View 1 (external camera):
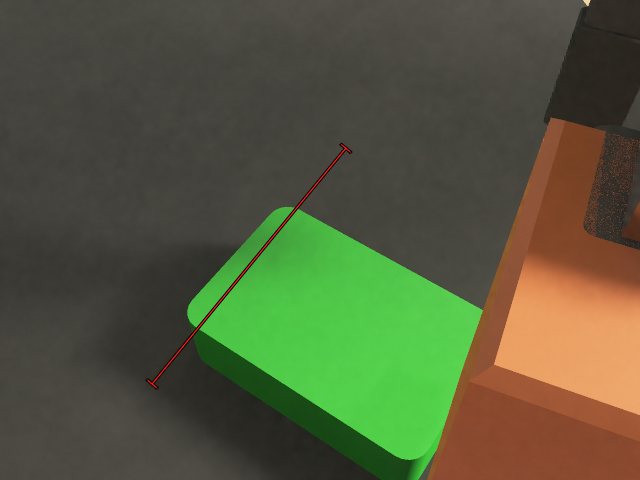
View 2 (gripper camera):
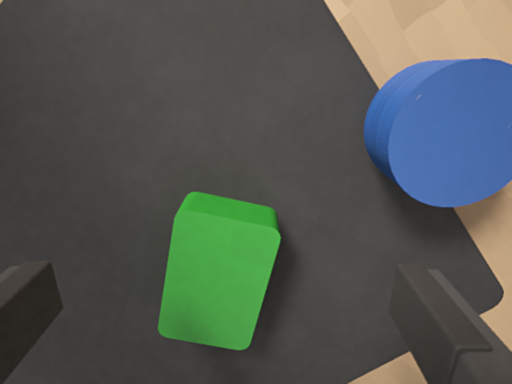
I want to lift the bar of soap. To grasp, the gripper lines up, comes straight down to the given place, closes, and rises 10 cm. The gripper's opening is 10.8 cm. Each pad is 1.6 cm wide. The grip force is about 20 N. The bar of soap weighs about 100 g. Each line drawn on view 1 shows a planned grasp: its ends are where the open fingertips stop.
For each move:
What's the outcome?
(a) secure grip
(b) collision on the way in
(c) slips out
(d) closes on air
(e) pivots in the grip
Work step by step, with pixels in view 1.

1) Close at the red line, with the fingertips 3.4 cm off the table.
Open fingertips: (152, 383) and (345, 148)
Way in: clear.
Between the pads: nothing. They close 0.8 cm short of it.
Answer: d
